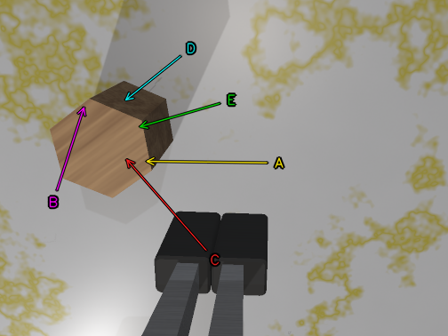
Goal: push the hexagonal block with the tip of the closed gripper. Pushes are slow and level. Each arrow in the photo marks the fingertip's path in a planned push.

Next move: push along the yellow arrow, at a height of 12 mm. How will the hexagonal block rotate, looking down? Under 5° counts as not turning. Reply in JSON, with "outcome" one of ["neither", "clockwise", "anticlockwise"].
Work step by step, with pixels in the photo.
The push goes from (267, 162) to (146, 161).
In the photo, it goes mostly left.
The center of mass is at (118, 135). Projected to the push's height, it's at (123, 131).
The push's line passes below the center of mass.
Pushing left, below the center of mass, turns it clockwise.
Answer: {"outcome": "clockwise"}
